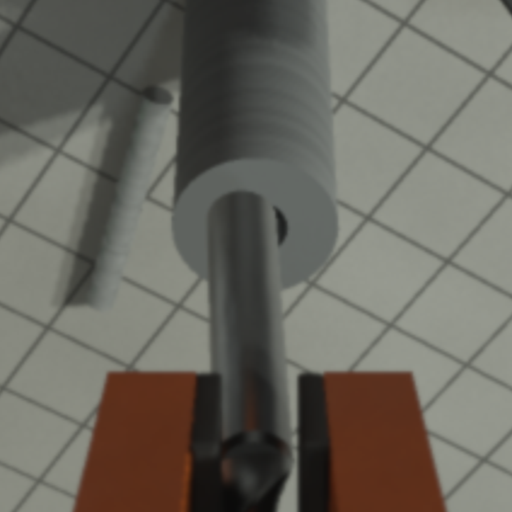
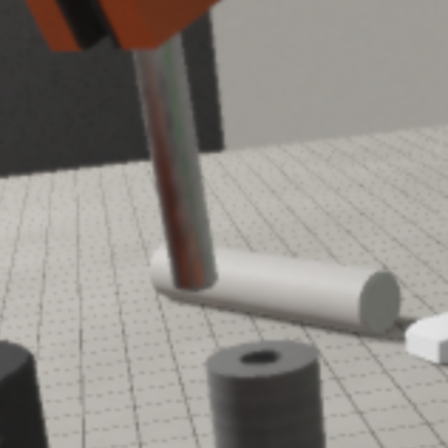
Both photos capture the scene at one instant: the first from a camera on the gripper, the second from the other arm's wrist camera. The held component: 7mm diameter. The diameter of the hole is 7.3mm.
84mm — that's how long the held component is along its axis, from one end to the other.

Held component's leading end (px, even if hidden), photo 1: (241, 216)
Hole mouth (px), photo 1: (255, 228)
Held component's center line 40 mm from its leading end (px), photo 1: (254, 485)
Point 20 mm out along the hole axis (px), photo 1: (254, 344)
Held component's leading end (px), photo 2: (196, 287)
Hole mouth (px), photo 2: (261, 357)
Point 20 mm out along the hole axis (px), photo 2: (249, 236)
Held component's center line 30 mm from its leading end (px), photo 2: (162, 83)
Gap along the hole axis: 15 mm
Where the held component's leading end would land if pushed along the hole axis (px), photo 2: (207, 381)
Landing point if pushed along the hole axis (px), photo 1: (242, 132)

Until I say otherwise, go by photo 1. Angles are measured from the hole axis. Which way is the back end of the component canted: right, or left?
It's canted right.

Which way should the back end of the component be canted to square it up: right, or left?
It should be canted left.

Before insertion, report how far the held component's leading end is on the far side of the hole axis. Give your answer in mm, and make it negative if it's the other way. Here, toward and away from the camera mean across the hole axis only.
-13

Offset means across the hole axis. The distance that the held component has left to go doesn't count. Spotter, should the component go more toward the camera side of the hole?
No

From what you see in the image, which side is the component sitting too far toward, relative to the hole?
The left

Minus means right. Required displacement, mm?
-2 mm

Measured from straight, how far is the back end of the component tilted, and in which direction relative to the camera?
2°, toward the camera
